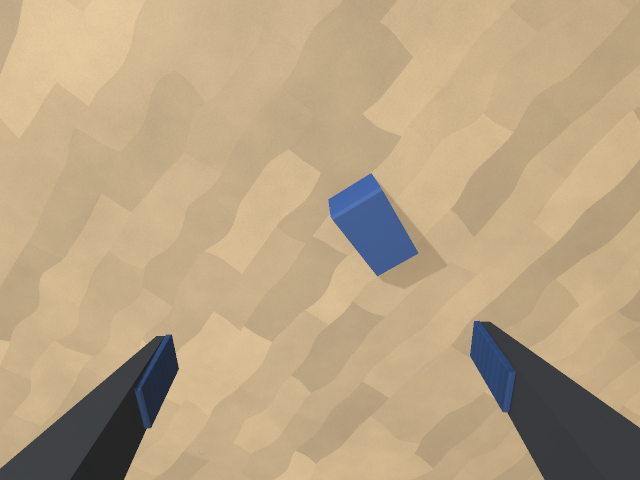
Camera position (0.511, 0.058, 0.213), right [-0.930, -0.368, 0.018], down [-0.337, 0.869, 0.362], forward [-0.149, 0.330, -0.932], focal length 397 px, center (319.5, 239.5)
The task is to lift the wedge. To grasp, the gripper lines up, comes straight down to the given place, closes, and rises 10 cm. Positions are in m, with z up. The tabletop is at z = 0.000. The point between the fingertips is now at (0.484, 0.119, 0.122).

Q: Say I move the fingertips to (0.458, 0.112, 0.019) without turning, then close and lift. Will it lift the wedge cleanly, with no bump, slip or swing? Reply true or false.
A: false

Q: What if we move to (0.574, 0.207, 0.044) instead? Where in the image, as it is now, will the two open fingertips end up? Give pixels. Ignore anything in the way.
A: (3, 339) and (167, 331)

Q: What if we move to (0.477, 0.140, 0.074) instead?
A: (219, 324) and (418, 315)

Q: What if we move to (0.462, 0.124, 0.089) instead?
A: (263, 323) and (485, 314)

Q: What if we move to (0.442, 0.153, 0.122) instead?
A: (279, 474) and (534, 462)

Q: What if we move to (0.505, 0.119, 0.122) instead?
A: (98, 328) and (402, 314)

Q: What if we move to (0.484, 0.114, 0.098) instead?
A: (203, 293) and (452, 282)

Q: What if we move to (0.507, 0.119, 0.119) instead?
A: (94, 320) and (393, 307)

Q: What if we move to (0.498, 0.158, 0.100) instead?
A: (130, 388) and (361, 378)
